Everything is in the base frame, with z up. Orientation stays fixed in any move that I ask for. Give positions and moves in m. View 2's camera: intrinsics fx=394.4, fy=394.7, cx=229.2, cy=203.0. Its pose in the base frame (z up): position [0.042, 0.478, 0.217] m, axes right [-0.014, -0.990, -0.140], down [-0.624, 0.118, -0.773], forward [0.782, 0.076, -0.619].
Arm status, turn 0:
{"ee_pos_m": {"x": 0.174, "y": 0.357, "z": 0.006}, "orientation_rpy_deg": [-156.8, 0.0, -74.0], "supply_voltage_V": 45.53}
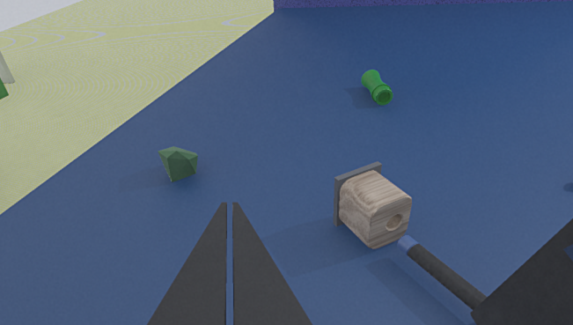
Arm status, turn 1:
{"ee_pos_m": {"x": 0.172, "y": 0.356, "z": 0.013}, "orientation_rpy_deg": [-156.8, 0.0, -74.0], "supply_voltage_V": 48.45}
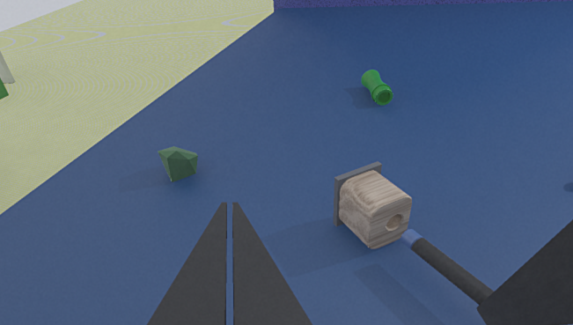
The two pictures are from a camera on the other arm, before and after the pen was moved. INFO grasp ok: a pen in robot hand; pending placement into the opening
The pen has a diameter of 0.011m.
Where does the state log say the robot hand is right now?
{"x": 0.172, "y": 0.356, "z": 0.013}
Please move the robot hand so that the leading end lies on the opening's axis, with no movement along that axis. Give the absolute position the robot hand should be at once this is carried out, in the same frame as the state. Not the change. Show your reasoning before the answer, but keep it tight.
Now at {"x": 0.172, "y": 0.356, "z": 0.013}
Move by {"x": 0.000, "y": -0.001, "z": 0.002}
x: 0.172 + 0.000 = 0.172
y: 0.356 - 0.001 = 0.355
z: 0.013 + 0.002 = 0.015
Answer: {"x": 0.172, "y": 0.355, "z": 0.015}
